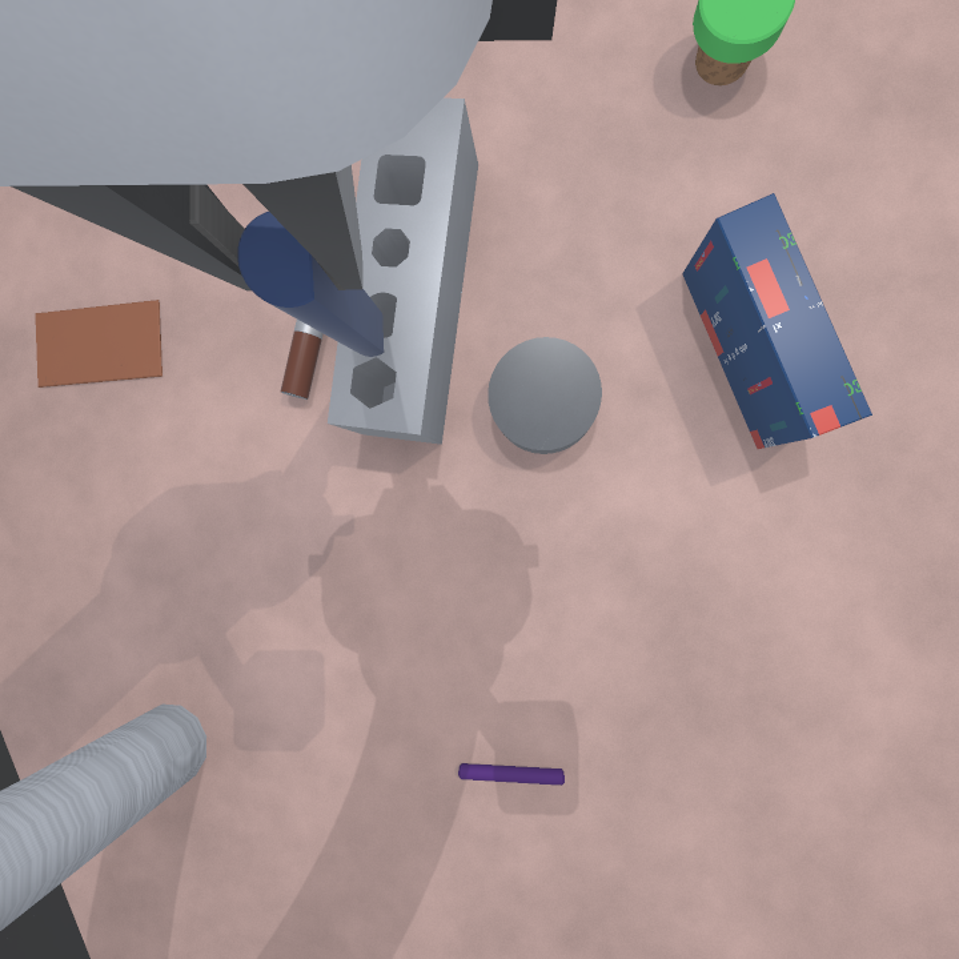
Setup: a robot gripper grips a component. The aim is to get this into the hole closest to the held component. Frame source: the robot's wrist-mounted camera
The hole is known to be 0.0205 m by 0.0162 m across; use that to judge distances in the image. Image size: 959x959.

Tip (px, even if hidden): (370, 333)
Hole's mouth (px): (382, 315)
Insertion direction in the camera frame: [0.12, 0.01, 0.99]
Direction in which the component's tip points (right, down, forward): [-0.07, -0.16, 0.98]
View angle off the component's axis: 12°
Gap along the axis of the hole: 3.4 mm
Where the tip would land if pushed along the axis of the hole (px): (372, 335)
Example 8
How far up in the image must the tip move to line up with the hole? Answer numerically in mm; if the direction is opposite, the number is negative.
9.0
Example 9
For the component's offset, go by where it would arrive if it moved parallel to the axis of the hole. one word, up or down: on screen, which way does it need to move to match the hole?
up
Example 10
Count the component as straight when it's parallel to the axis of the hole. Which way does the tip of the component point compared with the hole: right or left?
Left
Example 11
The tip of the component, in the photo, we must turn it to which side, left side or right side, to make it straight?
right
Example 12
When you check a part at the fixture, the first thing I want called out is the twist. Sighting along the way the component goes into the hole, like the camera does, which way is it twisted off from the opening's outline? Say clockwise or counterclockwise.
counterclockwise
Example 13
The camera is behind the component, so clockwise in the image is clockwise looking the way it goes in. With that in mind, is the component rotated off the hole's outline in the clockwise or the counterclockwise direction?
It's rotated off in the counterclockwise direction.
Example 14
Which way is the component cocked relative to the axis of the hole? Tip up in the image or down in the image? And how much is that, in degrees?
Up, 10°
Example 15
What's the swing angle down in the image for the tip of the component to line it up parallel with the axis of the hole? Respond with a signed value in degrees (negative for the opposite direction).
10
